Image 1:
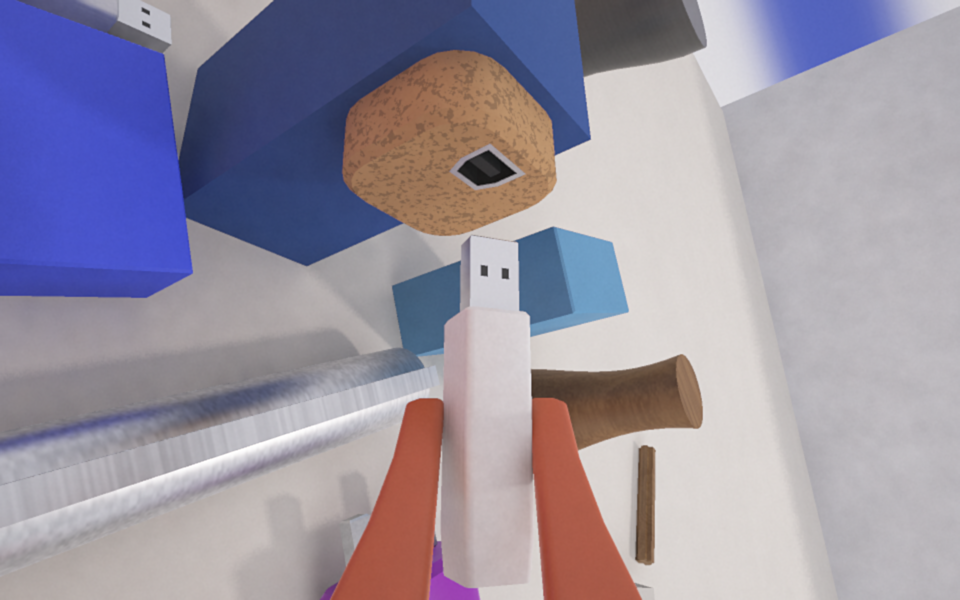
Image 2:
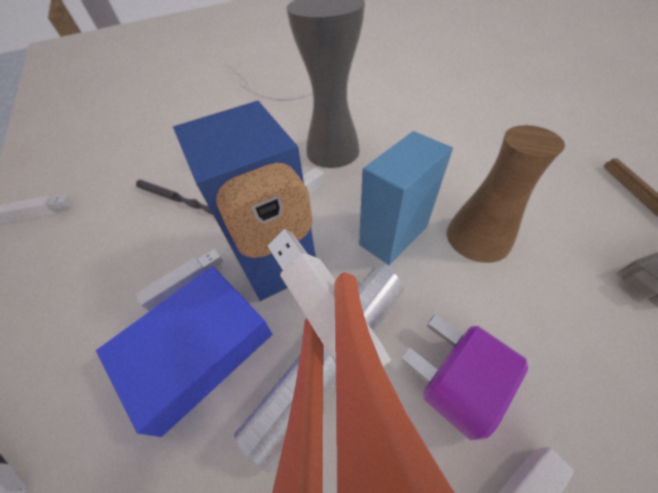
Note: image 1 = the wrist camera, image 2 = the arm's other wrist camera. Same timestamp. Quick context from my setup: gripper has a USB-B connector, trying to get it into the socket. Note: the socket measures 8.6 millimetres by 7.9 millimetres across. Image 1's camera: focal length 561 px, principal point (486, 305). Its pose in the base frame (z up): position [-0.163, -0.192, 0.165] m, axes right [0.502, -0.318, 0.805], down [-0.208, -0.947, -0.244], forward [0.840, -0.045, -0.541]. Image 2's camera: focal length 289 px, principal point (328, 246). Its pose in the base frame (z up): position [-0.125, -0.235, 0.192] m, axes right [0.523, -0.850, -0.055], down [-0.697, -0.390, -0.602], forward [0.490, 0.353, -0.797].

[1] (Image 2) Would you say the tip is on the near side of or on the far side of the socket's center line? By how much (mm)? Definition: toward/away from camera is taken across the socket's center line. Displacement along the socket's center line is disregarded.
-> Near side, 0.7 mm

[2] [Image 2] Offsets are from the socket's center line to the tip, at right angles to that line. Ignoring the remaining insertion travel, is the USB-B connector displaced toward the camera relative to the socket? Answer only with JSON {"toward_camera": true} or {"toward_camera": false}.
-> {"toward_camera": true}

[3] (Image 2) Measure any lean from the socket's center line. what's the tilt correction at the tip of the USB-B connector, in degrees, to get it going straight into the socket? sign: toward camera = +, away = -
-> -6°

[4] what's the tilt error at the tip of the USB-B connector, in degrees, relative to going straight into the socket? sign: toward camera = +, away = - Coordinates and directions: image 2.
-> +6°

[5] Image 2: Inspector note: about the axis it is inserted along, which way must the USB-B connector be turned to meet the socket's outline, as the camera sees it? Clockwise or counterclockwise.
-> clockwise

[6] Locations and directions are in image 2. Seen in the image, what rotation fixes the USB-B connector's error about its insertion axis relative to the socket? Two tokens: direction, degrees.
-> clockwise 31

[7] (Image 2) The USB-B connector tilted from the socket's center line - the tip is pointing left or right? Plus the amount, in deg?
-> Left, 3°

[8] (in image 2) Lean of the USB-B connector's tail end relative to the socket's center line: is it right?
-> Yes

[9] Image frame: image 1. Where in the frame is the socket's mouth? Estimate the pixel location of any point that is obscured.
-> (484, 170)

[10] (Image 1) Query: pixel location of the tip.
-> (485, 245)

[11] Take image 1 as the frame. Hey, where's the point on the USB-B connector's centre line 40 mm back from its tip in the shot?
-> (485, 508)

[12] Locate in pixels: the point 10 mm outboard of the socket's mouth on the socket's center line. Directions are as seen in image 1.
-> (486, 220)

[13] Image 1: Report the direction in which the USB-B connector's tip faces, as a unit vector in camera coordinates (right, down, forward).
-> [0.00, -0.96, 0.27]

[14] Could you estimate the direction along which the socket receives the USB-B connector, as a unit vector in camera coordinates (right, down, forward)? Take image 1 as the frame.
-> [-0.03, -0.93, 0.37]

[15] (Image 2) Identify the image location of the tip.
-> (282, 239)

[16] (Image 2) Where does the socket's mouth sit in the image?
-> (268, 210)

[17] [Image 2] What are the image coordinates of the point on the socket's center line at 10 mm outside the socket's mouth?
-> (279, 228)

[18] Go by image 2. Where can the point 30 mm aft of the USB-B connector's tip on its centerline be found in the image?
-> (331, 312)

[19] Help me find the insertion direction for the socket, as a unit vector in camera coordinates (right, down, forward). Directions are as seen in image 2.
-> [-0.48, -0.68, 0.55]

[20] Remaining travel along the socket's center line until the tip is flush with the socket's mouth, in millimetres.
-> 15.5 mm

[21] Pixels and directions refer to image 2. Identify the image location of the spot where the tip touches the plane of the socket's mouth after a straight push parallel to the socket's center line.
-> (265, 210)

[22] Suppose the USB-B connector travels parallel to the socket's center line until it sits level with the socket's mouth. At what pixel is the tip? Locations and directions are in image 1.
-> (483, 165)

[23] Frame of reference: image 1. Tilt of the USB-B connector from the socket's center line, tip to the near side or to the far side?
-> Near side
